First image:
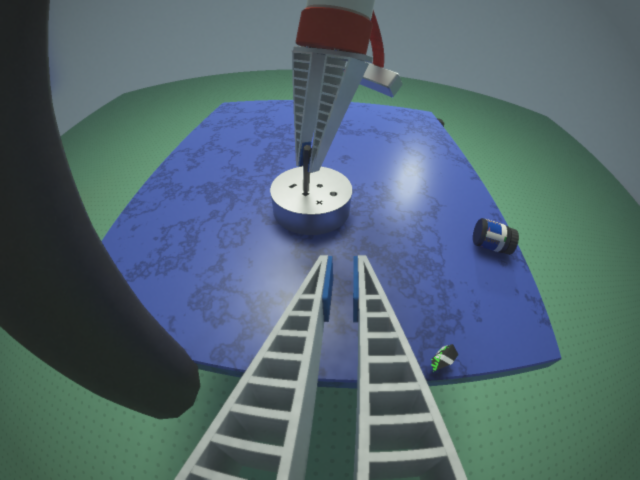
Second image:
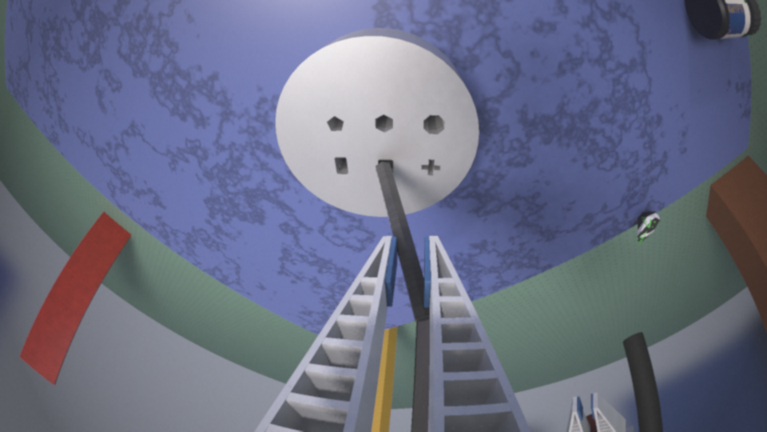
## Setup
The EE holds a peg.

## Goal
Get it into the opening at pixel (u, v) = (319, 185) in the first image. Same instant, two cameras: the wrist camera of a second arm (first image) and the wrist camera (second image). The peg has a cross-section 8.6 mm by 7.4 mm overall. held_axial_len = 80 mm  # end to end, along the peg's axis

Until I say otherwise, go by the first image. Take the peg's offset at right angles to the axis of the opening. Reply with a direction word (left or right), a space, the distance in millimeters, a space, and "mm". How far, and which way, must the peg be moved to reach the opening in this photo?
right 17.5 mm
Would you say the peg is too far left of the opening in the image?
Yes
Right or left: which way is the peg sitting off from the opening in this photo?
left
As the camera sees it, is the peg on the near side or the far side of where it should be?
the near side
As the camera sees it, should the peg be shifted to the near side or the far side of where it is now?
the far side
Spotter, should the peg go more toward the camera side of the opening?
No
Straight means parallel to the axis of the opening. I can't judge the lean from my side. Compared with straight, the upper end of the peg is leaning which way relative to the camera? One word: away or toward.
toward
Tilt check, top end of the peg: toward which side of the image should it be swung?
Left
